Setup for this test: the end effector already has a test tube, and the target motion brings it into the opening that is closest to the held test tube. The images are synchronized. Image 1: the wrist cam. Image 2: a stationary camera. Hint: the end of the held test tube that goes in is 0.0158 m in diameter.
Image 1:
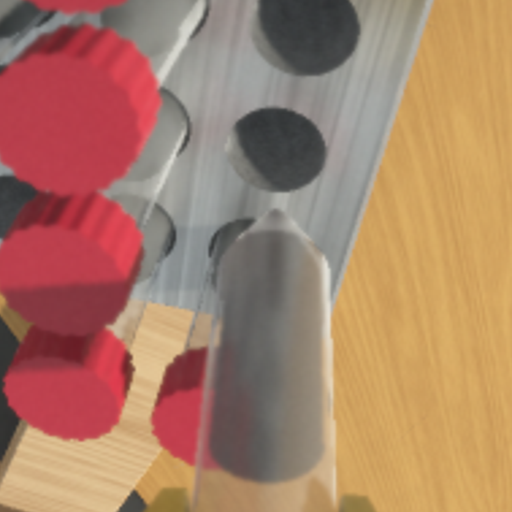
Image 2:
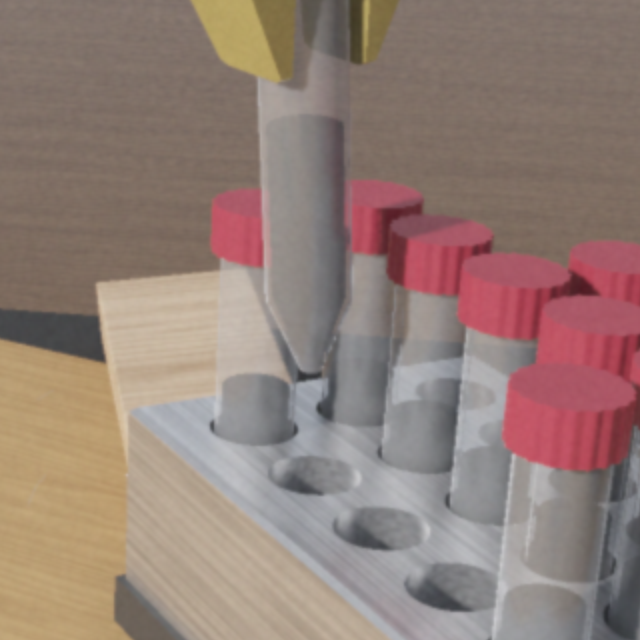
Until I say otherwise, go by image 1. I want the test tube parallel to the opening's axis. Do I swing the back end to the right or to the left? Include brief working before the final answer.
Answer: Tip at [275, 219]
50 mm back along its center line: [265, 471]
If it were straight, that would be at [222, 467]
The difference has a component of 43.1 px to the right
At about 8.84 px/mm, that's 43.1 / 8.84 = 4.9 mm
Its back end leans asin(4.9 / 50) = 6° that way, so its tip points to the left
=> left
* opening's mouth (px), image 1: [276, 151]
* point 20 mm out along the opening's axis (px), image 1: [260, 210]
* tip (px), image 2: [311, 368]
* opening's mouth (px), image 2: [314, 475]
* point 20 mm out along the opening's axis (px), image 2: [320, 379]
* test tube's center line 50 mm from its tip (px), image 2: [304, 107]
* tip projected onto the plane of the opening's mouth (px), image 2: [304, 479]
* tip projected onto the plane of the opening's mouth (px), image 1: [291, 151]
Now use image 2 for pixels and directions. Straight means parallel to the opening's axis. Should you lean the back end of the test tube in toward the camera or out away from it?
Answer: away
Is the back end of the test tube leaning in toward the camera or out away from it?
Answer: toward
